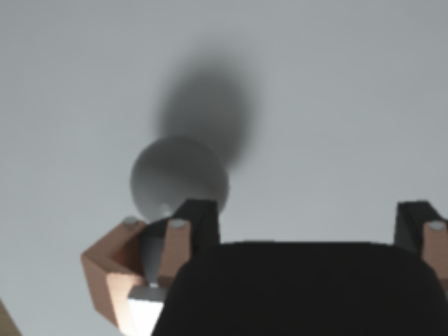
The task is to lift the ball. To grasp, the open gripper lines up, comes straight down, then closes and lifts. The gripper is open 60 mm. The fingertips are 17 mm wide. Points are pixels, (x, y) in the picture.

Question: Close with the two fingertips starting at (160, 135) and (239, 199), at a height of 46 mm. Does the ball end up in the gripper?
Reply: No.
